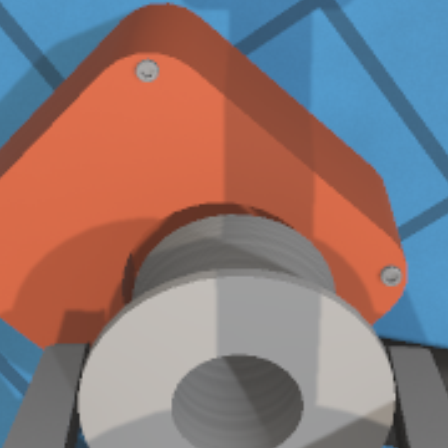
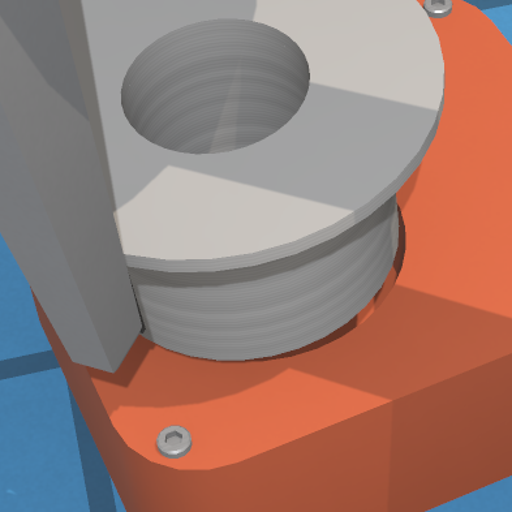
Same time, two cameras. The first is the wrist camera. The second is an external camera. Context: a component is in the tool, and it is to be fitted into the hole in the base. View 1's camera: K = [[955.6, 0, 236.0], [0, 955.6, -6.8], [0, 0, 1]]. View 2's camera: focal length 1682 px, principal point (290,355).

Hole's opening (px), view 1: (222,291)
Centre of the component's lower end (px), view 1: (234,300)
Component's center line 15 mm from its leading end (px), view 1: (235,358)
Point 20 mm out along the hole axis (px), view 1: (219,362)
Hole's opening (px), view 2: (254,241)
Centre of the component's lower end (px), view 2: (246,237)
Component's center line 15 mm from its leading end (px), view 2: (229,153)
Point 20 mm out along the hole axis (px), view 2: (241,127)
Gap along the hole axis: 0.3 cm
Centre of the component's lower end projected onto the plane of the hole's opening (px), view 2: (248,254)
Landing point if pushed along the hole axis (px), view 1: (234,290)

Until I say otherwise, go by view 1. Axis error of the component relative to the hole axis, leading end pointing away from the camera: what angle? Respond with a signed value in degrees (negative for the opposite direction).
-3

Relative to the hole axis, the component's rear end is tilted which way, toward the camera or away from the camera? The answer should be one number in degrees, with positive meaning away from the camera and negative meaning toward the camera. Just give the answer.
3

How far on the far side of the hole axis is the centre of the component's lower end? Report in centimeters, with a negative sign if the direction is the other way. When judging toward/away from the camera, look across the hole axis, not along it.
0.0

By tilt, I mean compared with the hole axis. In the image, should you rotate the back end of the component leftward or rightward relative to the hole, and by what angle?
Leftward, 2°

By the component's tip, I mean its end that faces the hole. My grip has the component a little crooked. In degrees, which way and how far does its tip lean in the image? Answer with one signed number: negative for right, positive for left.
2°

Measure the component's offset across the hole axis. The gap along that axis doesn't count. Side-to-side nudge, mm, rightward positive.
-2 mm

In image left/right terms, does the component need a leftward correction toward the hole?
Yes

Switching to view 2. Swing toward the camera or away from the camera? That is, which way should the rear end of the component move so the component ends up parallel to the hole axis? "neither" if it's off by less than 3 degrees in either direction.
neither
